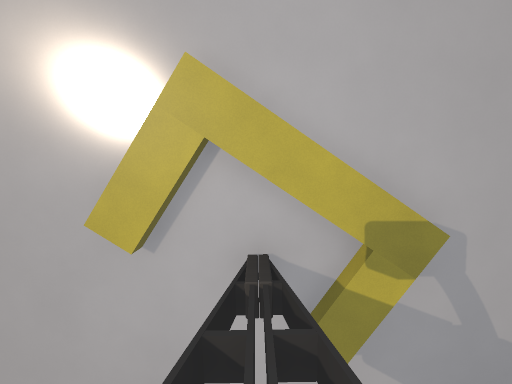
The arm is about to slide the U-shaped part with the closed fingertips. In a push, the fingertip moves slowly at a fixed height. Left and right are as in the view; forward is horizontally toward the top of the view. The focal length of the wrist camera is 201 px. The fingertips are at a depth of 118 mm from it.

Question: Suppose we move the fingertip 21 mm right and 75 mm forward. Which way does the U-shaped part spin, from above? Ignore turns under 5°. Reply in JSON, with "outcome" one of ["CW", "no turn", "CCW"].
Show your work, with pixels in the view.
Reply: The push goes from [258, 268] to [297, 137].
In the view, it goes mostly up.
The center of mass is at [279, 209].
The push's line passes through the center of mass.
Pushing up, through the center of mass, slides it with almost no turn.
Answer: {"outcome": "no turn"}

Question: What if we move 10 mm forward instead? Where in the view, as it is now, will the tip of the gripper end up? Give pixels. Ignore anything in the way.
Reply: [258, 251]

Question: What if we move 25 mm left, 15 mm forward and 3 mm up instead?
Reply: [214, 245]

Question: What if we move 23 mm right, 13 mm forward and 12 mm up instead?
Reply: [302, 254]

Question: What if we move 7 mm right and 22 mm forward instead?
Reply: [270, 231]
